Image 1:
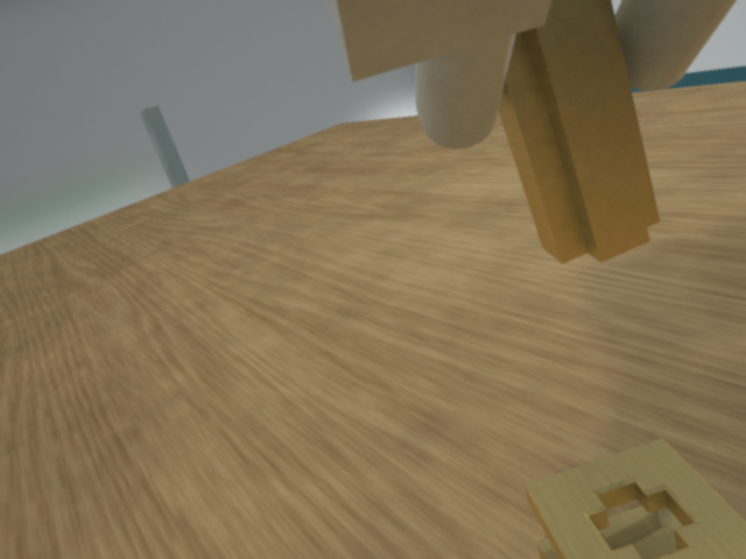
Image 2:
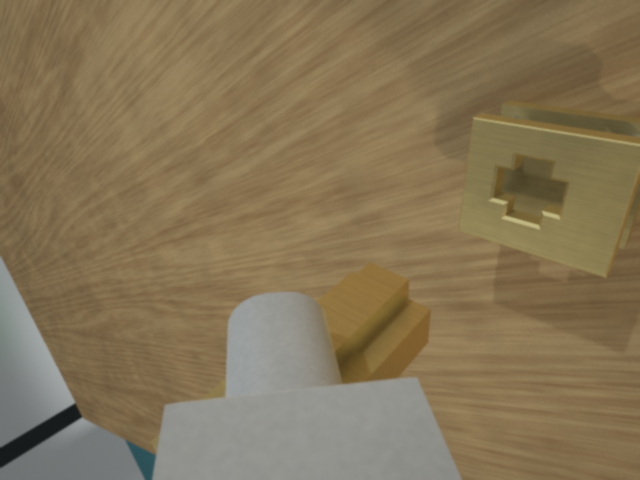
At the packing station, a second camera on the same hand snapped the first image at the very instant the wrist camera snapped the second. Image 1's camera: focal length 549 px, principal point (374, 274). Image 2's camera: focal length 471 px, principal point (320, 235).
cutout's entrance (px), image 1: (639, 516)
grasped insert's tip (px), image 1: (598, 235)
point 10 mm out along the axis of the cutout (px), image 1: (635, 485)
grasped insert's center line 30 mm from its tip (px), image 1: (556, 79)
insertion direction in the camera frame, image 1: [0.27, 0.88, 0.38]
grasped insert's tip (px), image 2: (388, 305)
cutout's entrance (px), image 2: (526, 191)
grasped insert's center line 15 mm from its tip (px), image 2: (342, 351)
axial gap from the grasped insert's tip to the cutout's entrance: 73.5 mm
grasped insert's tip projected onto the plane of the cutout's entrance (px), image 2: (525, 194)
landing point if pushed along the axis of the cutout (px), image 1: (634, 517)

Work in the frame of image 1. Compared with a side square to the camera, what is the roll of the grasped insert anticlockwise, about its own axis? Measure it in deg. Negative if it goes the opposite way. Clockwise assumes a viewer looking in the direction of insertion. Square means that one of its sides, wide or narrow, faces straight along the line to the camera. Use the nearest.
21.3

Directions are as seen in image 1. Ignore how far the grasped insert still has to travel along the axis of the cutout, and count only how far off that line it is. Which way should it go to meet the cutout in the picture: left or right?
Right

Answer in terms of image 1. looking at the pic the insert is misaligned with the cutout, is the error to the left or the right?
to the left

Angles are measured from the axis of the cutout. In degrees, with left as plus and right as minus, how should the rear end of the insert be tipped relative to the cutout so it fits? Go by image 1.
-6.6°

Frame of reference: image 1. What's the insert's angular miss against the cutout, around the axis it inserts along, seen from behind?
2.1 degrees clockwise

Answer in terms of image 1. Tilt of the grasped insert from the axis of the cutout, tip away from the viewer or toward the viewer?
away

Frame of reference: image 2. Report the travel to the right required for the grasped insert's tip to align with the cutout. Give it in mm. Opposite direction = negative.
0.1
